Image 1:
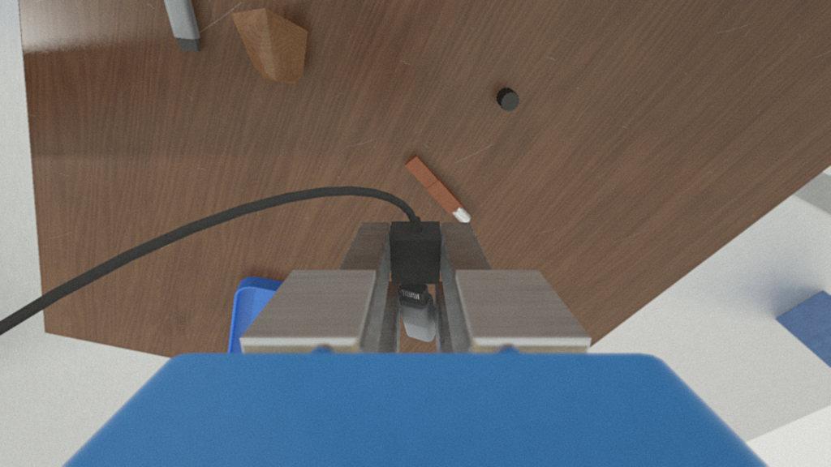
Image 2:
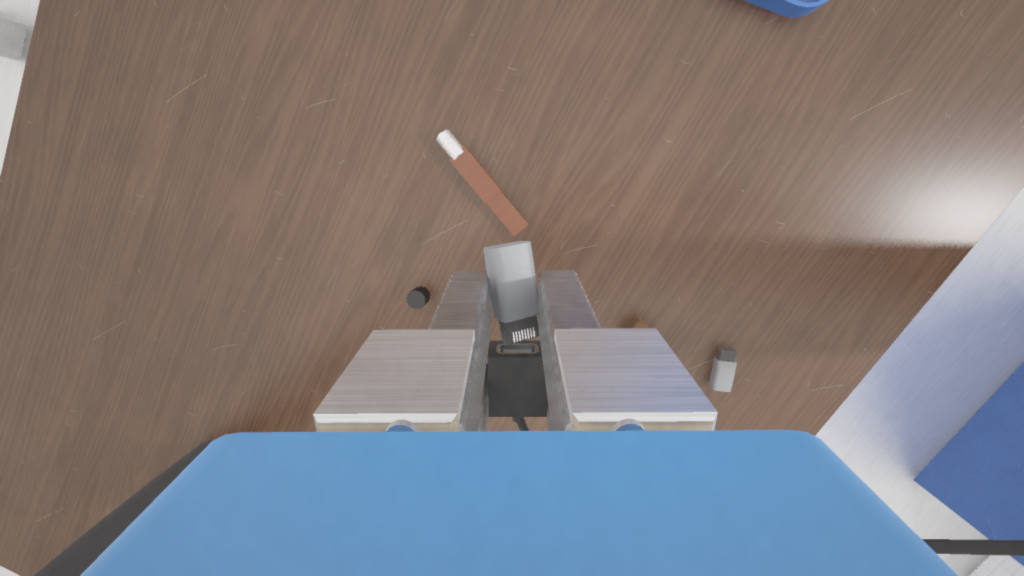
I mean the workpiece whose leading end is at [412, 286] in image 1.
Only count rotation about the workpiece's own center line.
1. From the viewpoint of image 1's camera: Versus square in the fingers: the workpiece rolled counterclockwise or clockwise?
Clockwise
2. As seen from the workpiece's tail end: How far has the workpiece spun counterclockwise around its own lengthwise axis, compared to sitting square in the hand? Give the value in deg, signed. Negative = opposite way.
25
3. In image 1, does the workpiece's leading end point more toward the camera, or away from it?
Toward
